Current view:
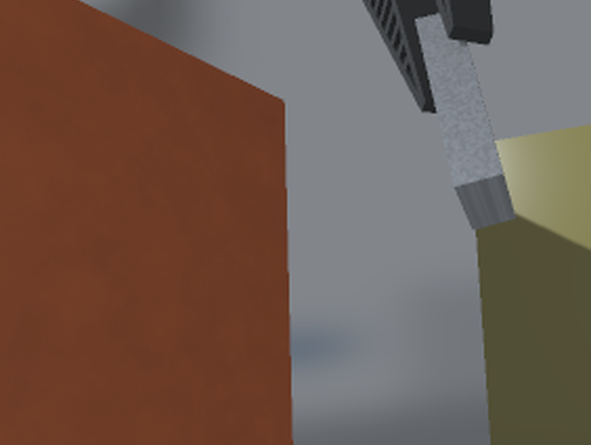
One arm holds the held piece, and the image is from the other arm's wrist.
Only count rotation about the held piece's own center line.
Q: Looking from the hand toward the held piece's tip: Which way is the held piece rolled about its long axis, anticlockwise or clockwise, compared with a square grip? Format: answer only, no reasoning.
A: clockwise

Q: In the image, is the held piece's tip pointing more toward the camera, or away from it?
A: toward
